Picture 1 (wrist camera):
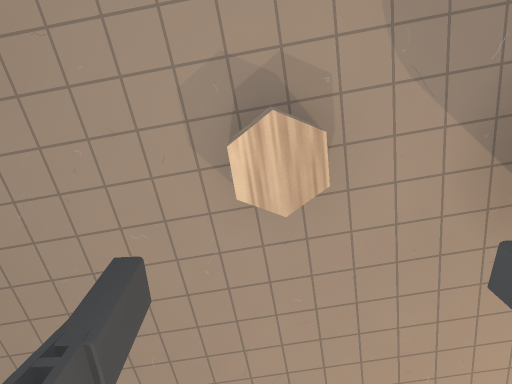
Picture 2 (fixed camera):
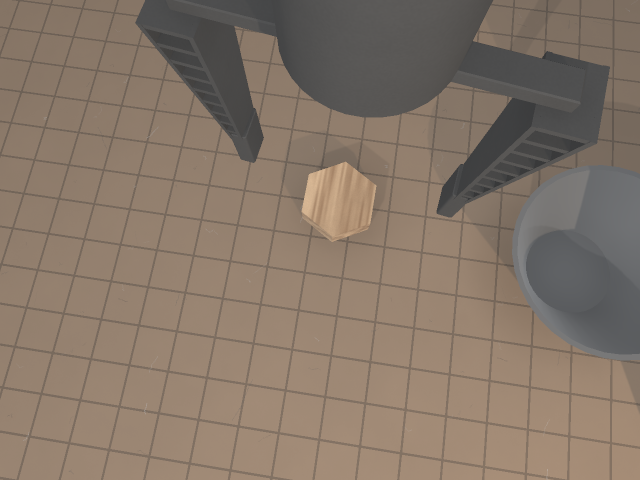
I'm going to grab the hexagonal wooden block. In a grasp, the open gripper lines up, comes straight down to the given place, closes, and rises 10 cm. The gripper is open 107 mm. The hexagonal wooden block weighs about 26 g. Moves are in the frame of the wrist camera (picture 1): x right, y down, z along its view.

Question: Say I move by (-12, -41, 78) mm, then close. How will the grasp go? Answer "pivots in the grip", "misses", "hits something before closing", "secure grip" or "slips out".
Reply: secure grip

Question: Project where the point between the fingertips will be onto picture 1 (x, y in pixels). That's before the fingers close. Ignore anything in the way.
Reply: (270, 163)

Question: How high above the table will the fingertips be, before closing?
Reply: 12 mm

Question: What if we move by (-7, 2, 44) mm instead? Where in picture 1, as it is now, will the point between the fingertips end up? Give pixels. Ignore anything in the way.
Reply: (285, 251)

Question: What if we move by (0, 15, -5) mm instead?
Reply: (324, 327)

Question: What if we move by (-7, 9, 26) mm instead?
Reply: (289, 278)
